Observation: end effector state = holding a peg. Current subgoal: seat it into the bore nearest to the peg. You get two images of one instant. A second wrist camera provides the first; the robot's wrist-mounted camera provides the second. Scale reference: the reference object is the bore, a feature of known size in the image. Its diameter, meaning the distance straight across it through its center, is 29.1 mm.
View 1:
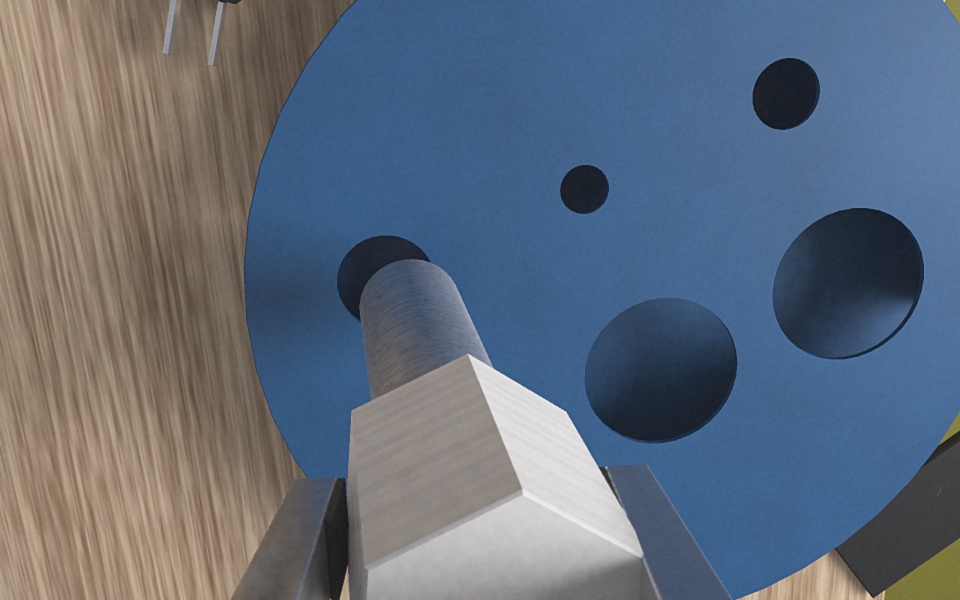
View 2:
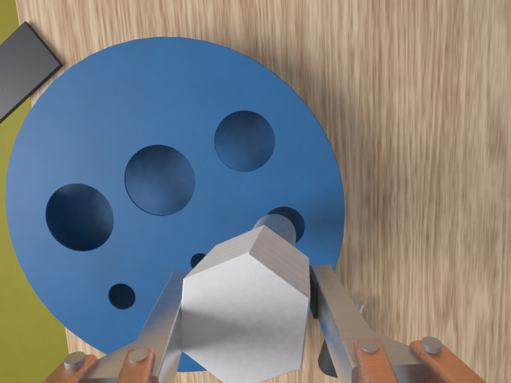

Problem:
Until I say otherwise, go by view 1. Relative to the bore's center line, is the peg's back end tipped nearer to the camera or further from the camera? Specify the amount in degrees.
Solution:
3.8° further

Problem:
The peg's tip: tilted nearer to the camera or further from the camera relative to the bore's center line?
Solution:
Nearer

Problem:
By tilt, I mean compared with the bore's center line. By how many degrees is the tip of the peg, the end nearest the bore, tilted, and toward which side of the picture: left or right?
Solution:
4.5° to the left

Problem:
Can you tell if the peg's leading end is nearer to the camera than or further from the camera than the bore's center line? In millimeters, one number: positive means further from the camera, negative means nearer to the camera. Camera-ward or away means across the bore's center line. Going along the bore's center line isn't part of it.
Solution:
0.6

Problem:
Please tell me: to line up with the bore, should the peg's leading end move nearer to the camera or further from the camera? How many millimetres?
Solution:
0.6 mm nearer
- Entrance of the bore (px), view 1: [386, 283]
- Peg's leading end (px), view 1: [410, 307]
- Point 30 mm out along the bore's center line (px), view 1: [385, 314]
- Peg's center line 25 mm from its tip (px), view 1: [420, 343]
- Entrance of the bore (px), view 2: [283, 227]
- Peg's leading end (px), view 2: [274, 235]
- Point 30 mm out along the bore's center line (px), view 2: [285, 240]
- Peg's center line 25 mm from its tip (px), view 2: [270, 244]
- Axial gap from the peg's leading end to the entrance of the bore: 22.2 mm
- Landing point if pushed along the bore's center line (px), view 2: [274, 226]
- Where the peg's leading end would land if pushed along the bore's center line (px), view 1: [408, 284]

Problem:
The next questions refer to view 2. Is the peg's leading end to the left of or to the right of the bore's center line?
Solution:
Left

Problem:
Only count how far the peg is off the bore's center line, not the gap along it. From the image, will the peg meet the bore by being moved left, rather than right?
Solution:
No

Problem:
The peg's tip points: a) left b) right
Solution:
b

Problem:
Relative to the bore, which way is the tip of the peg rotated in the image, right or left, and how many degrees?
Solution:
Right, 4.3 degrees
